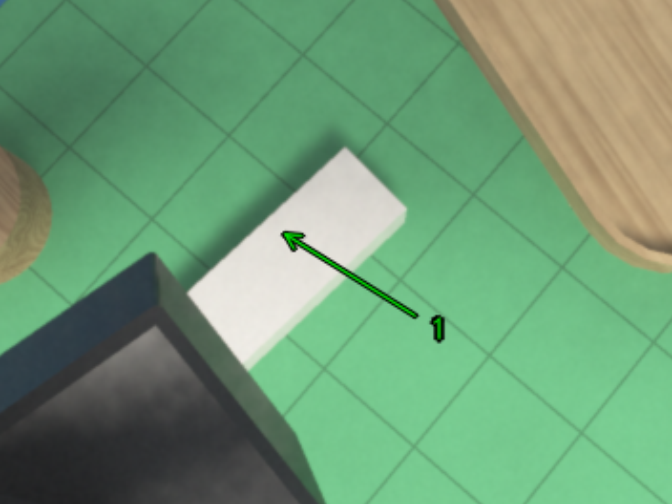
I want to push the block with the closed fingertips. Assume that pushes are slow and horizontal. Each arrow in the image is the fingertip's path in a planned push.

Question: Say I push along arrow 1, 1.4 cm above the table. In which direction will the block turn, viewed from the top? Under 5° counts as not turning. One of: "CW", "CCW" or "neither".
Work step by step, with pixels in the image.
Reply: The push goes from (415, 315) to (285, 234).
In the image, it goes mostly left.
The center of mass is at (289, 266).
The push's line passes above the center of mass.
Pushing left, above the center of mass, turns it counterclockwise.
Answer: CCW
